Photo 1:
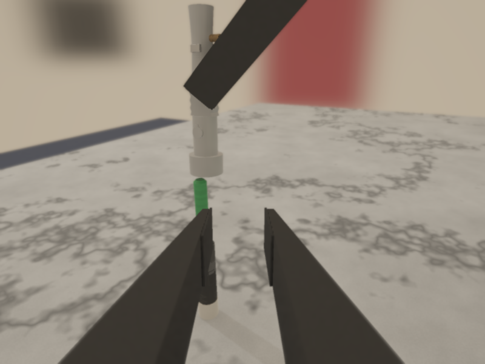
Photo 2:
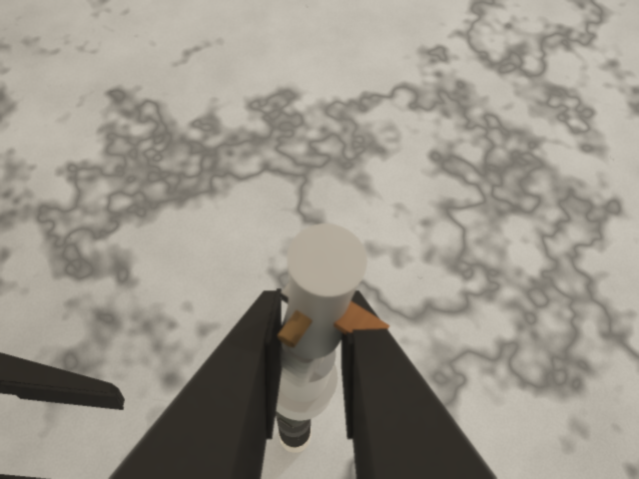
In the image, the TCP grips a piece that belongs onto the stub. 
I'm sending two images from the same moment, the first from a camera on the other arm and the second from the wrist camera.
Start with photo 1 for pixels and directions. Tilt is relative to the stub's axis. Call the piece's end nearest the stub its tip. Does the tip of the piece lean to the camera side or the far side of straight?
It leans to the camera side, by 3°.

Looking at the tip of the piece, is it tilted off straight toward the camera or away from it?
Toward

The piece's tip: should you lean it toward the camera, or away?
away

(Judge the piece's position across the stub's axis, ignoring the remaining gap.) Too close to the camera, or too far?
Too far.

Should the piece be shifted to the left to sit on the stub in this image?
Yes

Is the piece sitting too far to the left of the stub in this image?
No
